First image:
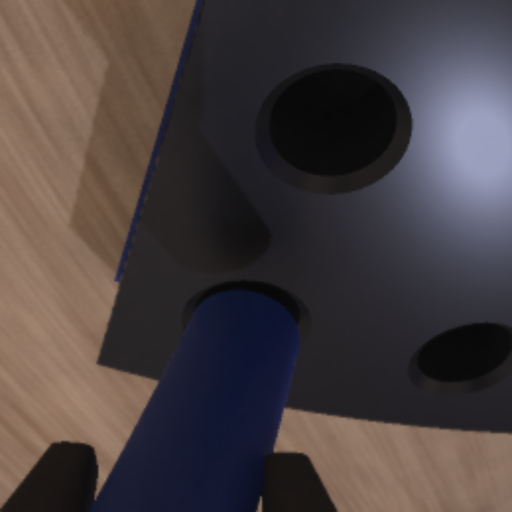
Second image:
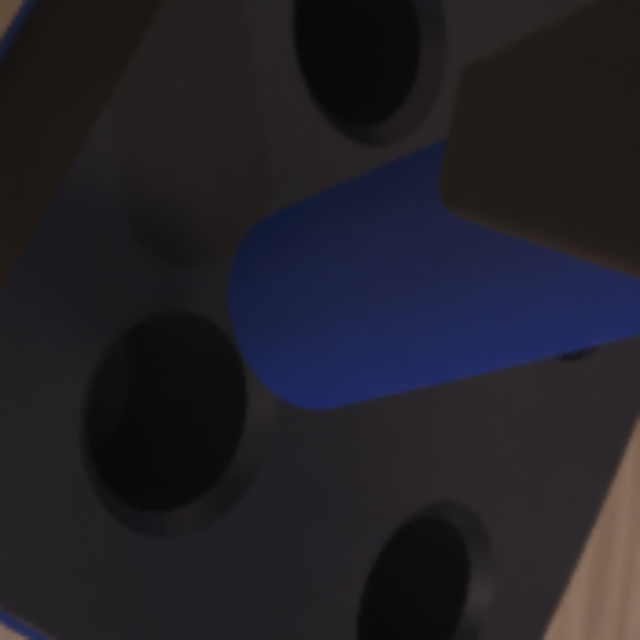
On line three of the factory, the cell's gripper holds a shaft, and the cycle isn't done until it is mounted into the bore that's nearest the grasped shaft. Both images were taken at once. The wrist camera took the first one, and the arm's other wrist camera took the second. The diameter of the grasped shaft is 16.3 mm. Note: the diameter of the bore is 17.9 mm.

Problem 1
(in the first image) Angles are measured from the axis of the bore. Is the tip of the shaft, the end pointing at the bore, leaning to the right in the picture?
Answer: Yes
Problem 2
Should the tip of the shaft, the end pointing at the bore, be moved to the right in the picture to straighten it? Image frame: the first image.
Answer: No
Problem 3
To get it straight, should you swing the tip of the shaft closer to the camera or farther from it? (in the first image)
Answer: closer
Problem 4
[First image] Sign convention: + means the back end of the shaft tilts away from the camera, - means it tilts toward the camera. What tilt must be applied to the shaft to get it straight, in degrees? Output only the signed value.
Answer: +14.0
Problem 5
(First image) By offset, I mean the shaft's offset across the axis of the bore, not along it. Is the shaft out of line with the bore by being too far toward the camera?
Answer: Yes
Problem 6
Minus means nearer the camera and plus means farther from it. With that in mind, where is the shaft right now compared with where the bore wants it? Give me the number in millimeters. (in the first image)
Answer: -10.7 mm
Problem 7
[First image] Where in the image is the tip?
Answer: [244, 336]
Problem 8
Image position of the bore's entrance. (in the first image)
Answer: [246, 324]
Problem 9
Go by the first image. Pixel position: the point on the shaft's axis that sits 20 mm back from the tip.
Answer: [212, 421]
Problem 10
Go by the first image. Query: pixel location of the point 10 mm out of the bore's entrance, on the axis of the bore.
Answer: [242, 369]
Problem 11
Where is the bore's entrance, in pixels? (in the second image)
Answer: [183, 415]
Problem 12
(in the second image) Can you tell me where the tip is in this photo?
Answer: [310, 308]
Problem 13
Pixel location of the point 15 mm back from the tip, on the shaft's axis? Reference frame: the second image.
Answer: [437, 266]
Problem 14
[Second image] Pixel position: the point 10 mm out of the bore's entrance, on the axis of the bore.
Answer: [259, 433]
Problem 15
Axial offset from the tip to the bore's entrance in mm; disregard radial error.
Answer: 11.9 mm
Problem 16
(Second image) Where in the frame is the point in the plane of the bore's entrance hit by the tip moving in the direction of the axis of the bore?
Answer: [217, 297]
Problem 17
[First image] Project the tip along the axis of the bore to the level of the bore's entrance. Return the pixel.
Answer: [248, 280]
